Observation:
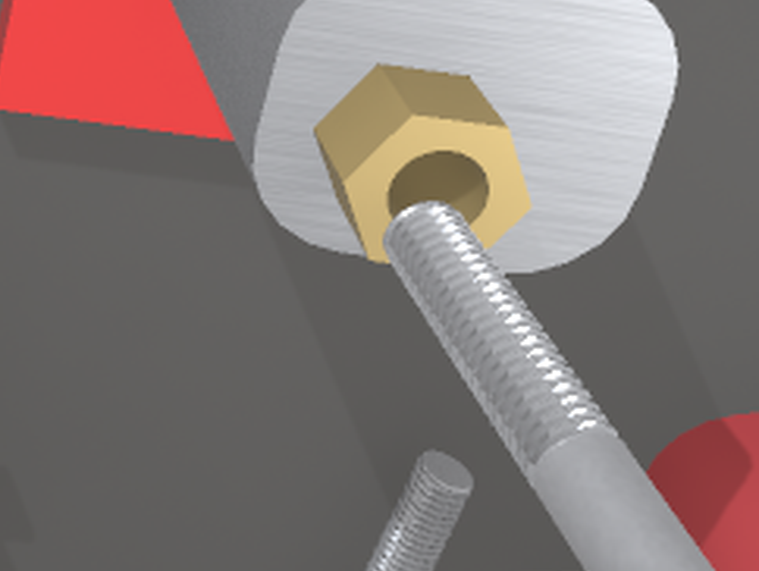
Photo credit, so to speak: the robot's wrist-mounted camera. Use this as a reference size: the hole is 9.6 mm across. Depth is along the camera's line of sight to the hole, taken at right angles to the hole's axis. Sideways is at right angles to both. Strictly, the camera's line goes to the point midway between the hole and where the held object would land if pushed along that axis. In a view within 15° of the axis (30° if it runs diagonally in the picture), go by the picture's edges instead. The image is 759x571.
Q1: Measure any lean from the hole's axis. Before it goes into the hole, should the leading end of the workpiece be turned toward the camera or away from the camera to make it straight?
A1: away

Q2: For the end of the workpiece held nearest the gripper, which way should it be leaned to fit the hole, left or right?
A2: left

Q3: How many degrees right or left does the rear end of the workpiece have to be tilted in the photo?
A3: 2° left.

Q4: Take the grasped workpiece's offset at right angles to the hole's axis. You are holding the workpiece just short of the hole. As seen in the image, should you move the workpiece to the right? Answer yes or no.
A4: Yes

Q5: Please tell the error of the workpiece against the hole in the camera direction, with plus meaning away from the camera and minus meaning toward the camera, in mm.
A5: +1.3 mm
